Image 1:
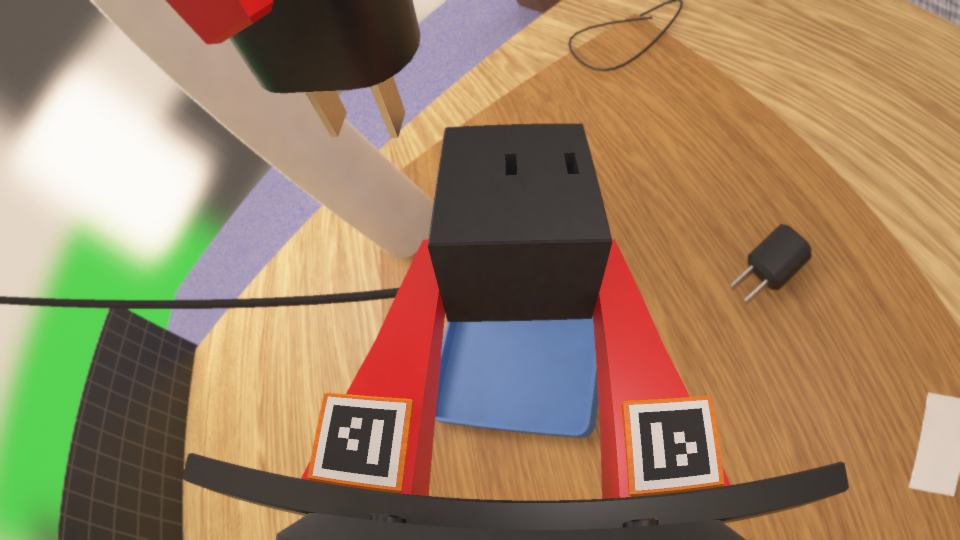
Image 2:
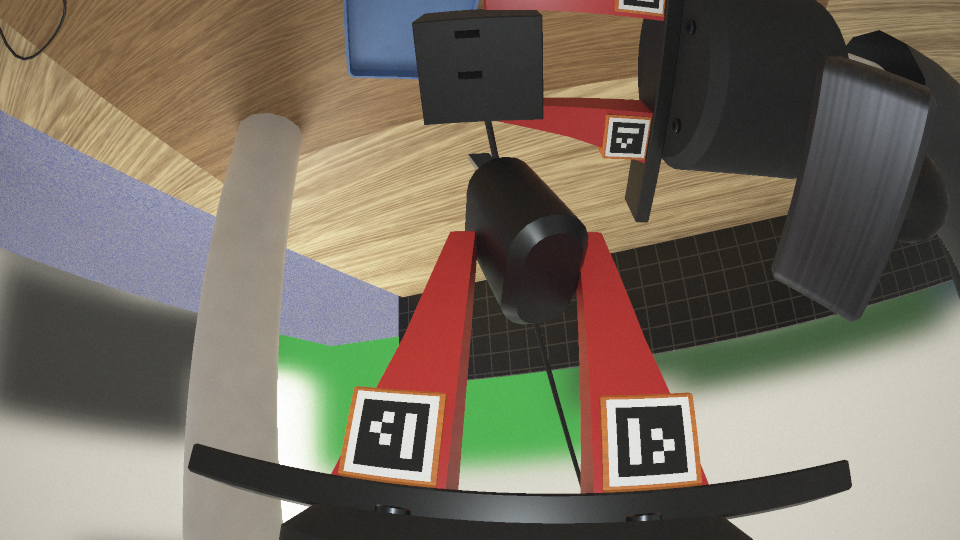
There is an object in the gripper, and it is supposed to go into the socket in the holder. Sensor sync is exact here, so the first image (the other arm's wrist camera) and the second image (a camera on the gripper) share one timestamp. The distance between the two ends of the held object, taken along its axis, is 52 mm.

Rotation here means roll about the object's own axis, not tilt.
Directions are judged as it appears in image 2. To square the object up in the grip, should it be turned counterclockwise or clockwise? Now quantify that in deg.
Counterclockwise, 7°
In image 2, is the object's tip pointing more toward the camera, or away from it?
Away
